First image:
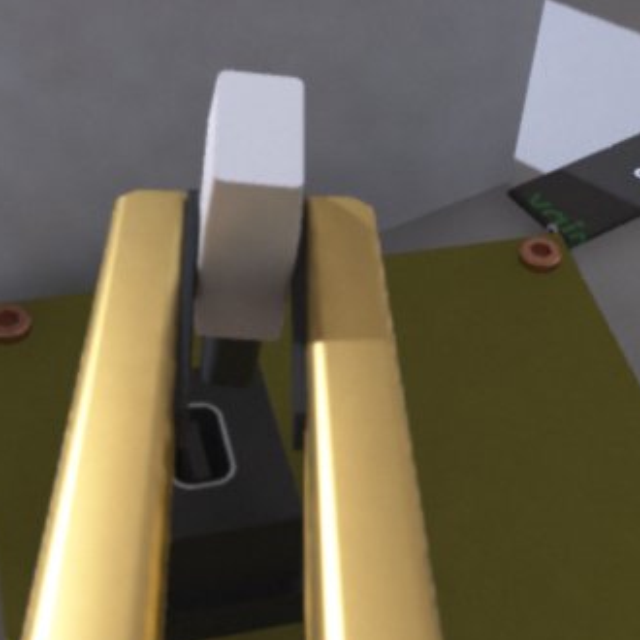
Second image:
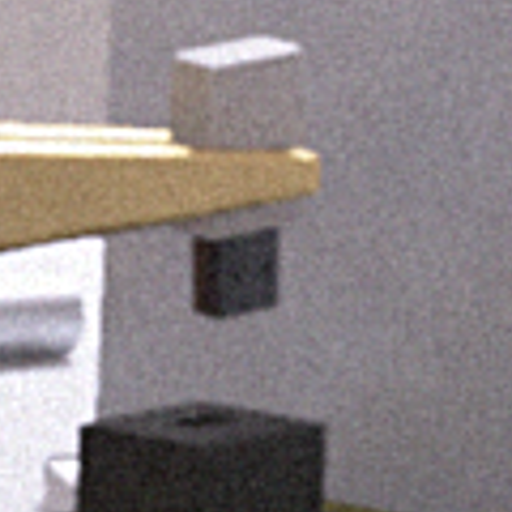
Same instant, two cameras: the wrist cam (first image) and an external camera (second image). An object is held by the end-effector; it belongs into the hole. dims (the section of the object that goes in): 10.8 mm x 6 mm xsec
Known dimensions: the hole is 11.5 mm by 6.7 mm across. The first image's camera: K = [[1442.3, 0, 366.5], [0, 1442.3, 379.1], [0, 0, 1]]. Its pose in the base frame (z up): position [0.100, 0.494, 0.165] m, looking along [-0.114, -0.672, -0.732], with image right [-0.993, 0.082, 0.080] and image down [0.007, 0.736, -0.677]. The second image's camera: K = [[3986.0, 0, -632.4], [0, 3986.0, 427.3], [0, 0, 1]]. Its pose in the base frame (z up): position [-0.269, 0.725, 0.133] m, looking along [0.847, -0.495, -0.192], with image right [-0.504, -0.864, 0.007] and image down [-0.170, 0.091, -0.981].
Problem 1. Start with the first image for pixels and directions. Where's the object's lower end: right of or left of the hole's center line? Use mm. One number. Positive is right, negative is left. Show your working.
Tip at [228, 347], hole at [195, 444]
Gap along the axis ≈ 14.8 mm
Pushed straight in, it lands at [227, 437]
Its miss has a component of 31.9 px right
Scale that way ≈ 8.82 px/mm
Offset = 31.9 / 8.82 = 3.6 mm
=> 3.6
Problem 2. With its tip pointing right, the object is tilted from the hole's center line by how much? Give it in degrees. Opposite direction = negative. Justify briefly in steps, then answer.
Tip at [228, 347]
30 mm back along its center line: [257, 147]
If it were straight, that would be at [231, 120]
The difference has a component of 24.7 px right
At about 11.02 px/mm, that's 24.7 / 11.02 = 2.2 mm
Its top leans asin(2.2 / 30) = 4° that way, so its tip points left
=> -4
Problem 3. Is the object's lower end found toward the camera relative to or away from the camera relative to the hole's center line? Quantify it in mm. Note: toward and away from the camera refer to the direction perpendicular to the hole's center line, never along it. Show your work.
The first image: tip at [228, 347], hole at [195, 444]
The second image: tip at [235, 308], hole at [202, 422]
Let g be the gap along the axis, d the offset away from the first image's camera, and s the offset to the right in the first image
s ≈ 3.6 mm
In the first image it looks 10.3 mm out along the axis: 0.64 g + 0.77 d - 0.01 s = 10.3
In the second image it looks 14.2 mm out along the axis: 0.98 g + 0.12 d - 0.14 s = 14.2
Solving: g = 14.9 mm, d = 1.1 mm
=> Away, 1.1 mm
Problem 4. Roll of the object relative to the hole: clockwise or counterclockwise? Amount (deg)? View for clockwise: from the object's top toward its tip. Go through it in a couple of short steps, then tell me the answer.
Across its tip, its midline runs from [200, 345] to [256, 349]
Matched to the hole, that would run from [201, 350] to [256, 344]
So it's rolled about 13° clockwise
=> Clockwise, 13 degrees
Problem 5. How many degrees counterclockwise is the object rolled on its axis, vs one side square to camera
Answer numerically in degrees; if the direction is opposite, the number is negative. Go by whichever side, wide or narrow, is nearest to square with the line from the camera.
5
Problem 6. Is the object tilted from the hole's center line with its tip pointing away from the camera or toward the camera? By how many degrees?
Away, 7 degrees
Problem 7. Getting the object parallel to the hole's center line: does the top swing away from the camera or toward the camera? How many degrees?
Away, 7 degrees
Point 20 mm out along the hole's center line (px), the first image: [194, 320]
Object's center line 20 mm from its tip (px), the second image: [236, 151]
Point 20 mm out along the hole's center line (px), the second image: [210, 264]
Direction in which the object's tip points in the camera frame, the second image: [0.06, 0.95, 0.31]
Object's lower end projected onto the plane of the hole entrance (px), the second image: [229, 426]
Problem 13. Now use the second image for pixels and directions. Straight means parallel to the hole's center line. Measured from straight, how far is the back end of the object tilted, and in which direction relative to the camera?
8°, toward the camera
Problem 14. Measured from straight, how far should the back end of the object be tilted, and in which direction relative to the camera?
8°, away from the camera
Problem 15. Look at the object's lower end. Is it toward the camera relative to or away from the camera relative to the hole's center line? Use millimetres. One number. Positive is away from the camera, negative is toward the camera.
-1.9
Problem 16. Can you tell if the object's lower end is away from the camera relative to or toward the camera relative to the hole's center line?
Toward
